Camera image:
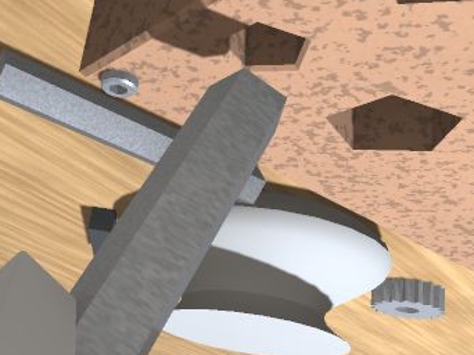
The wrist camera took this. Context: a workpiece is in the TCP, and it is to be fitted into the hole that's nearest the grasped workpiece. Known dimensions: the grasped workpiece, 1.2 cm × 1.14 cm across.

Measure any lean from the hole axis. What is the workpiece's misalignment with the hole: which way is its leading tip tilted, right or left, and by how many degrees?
Right, 17 degrees
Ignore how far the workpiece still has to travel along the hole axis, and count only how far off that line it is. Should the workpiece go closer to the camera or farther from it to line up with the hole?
Farther
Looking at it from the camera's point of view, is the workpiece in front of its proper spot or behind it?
front
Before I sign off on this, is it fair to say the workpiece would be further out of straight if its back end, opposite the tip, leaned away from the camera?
No
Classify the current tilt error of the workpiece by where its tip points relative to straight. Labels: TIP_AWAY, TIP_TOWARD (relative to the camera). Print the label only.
TIP_AWAY
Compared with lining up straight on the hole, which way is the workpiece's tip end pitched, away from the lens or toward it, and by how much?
Away from the lens, 18°
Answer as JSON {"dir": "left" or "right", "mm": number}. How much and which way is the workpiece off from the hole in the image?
{"dir": "left", "mm": 1}
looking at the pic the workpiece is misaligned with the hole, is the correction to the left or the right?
to the right
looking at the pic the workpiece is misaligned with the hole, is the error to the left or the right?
to the left
